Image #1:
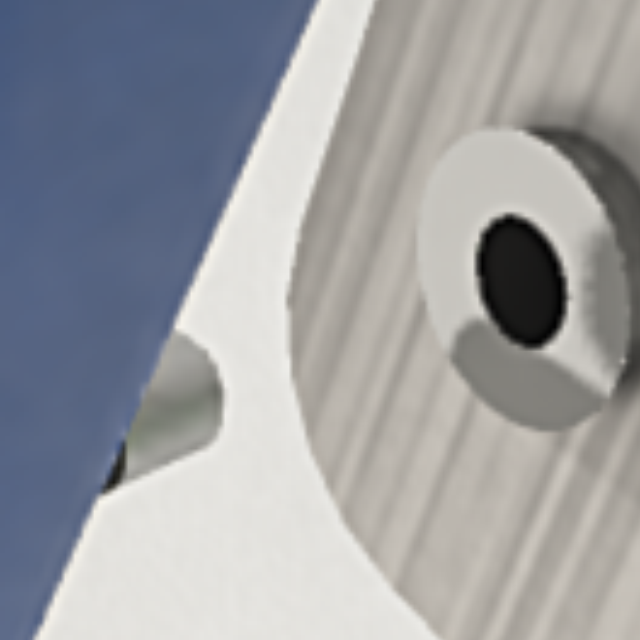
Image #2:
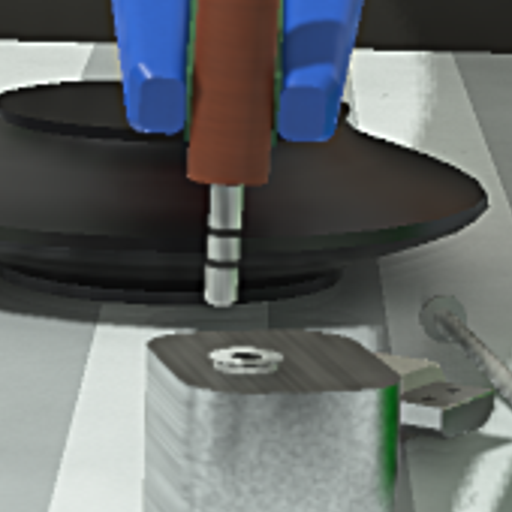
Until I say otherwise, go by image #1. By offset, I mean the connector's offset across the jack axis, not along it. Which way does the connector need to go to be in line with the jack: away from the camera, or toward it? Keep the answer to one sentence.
It needs to go toward the camera.
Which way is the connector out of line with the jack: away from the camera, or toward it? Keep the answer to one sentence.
It is out of line away from the camera.
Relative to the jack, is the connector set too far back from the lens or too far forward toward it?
Too far back from the lens, 6.2 mm.
